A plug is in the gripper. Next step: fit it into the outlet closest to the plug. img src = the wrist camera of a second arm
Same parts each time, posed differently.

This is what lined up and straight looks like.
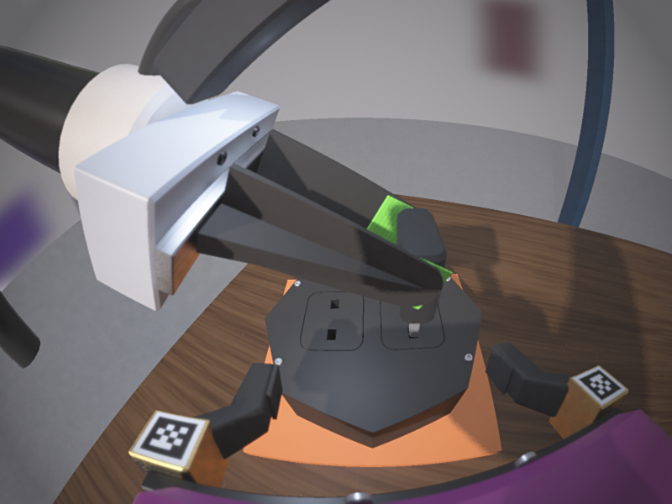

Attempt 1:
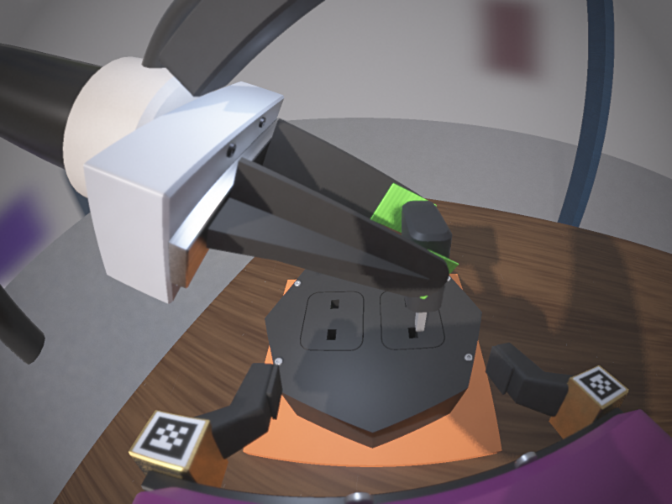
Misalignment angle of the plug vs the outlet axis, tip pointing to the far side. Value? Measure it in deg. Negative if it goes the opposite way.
-7
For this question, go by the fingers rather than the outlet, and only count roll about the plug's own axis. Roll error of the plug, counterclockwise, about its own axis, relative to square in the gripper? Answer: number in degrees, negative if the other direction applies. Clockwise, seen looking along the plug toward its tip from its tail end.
0
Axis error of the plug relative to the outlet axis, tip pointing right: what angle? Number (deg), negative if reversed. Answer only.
1
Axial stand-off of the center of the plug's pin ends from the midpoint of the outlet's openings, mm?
3.0 mm
